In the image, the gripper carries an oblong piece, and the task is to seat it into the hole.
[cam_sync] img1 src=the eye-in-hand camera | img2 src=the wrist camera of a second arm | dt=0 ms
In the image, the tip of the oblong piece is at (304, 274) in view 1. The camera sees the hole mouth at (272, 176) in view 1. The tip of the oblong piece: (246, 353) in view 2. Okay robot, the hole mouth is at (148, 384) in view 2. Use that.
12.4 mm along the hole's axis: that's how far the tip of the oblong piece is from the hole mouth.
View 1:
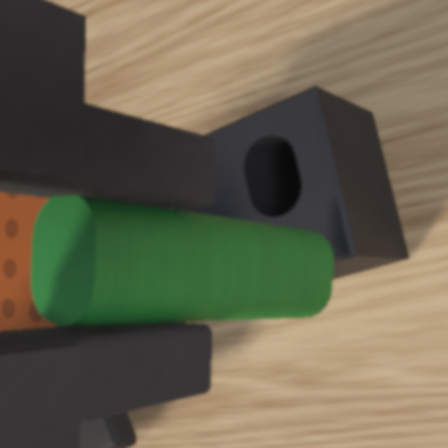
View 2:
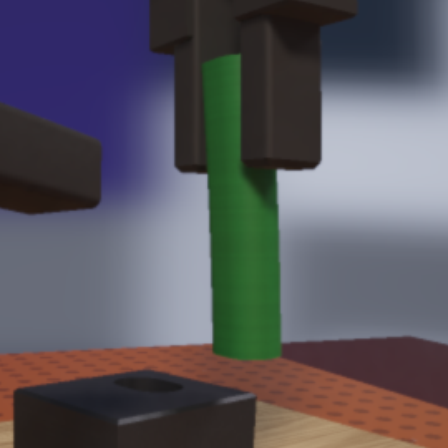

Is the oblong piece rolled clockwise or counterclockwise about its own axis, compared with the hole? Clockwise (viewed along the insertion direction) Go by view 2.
Clockwise
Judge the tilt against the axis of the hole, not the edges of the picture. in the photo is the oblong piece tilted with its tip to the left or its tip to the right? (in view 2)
right
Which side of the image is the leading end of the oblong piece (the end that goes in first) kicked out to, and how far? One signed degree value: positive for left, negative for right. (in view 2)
-3°
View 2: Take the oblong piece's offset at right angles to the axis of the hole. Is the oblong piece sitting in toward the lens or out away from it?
in
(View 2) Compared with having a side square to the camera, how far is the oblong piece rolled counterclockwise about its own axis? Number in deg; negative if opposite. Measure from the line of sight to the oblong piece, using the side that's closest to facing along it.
+34
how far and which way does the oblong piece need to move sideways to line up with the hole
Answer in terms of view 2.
27.3 mm left
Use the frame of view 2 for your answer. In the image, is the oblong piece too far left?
No
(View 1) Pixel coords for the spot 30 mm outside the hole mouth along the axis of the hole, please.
(209, 162)
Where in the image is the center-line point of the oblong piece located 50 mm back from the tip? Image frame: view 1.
(174, 266)
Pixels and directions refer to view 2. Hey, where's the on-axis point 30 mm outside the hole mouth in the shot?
(150, 281)
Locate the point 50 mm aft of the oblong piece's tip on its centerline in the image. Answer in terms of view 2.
(241, 167)
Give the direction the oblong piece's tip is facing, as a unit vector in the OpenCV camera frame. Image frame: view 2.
[0.05, 0.99, 0.16]
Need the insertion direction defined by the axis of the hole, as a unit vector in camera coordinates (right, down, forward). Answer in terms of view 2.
[-0.01, 0.98, 0.17]
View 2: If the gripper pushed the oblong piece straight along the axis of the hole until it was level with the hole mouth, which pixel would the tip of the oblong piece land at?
(244, 398)
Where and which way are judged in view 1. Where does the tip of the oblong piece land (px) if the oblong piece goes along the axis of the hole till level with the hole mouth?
(326, 274)
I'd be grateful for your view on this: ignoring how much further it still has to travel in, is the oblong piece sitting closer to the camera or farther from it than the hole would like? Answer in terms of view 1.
closer
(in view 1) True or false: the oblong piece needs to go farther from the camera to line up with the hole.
True
